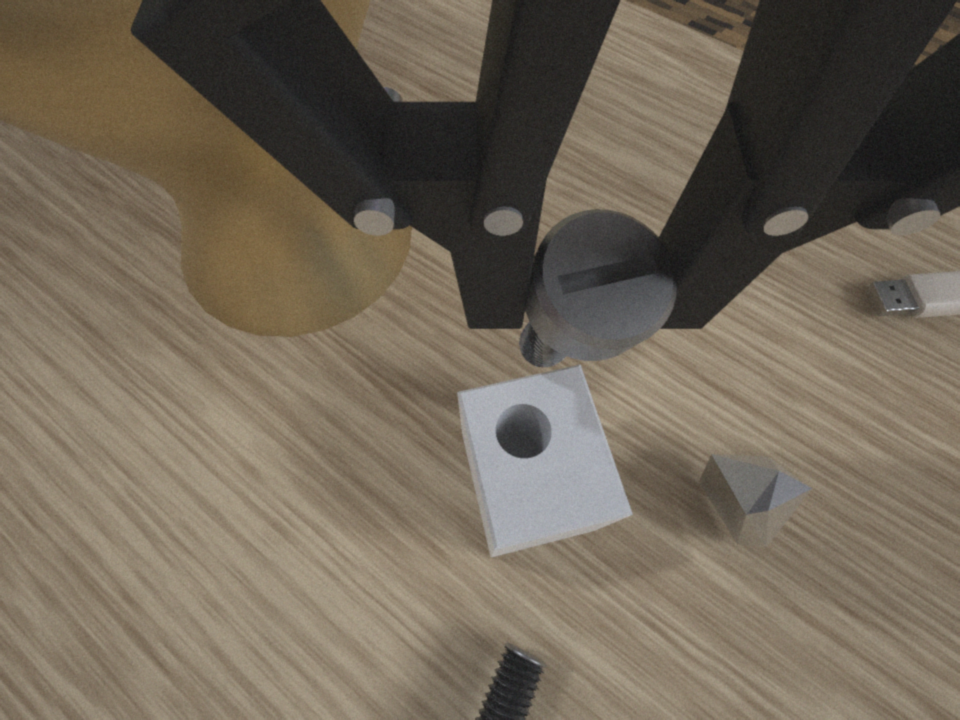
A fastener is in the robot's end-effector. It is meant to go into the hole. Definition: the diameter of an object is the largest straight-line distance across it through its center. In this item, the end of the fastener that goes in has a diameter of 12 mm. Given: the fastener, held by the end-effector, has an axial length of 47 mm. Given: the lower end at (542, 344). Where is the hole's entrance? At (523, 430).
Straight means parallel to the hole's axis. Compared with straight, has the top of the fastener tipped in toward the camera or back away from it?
It has tipped 10 degrees in toward the camera.
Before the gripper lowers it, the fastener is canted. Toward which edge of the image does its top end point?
Right
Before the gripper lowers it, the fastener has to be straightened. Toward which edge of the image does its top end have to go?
Left
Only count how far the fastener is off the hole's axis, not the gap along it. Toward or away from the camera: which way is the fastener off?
Away from the camera
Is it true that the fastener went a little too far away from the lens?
Yes
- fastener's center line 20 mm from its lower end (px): (563, 322)
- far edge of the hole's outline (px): (530, 405)
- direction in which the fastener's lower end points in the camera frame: [-0.09, 0.20, 0.98]
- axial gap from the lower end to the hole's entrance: 6.8 mm
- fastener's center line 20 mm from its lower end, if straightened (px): (553, 303)
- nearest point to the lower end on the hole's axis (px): (525, 422)
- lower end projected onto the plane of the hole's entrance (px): (539, 356)
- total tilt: 13°
